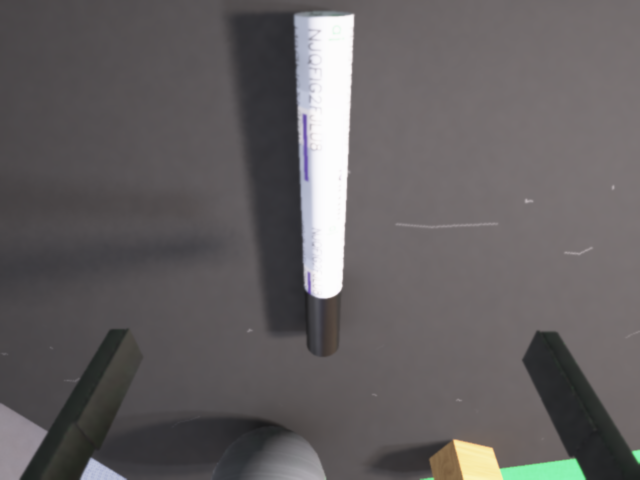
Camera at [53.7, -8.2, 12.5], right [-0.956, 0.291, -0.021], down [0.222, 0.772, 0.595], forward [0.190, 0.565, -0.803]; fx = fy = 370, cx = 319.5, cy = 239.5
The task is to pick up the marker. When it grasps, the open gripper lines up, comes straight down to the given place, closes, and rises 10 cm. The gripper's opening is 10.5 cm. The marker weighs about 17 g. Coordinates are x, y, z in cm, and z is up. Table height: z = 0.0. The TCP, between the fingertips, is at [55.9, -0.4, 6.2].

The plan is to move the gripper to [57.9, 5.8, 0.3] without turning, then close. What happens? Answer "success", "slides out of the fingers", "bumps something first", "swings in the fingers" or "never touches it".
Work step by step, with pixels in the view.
Open fingertips: [222, 330] and [432, 331]
Their height above the table: 0.3 cm
Way in: clear.
The fingers overlap it by 1.3 cm from their tips.
Width at the pads: 1.5 cm
Once gripped, the pads press on it head-on.
Weight: about 17 g
Center of mass: [323, 227], 6.6 cm horizontally from the middle of where it's gripped
The pads can hold that.
Answer: success

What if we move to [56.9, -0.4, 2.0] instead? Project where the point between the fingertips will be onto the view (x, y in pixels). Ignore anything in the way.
[304, 253]

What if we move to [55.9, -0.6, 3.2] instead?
[327, 264]

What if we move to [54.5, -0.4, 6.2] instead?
[382, 335]

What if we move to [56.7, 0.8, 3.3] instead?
[318, 301]
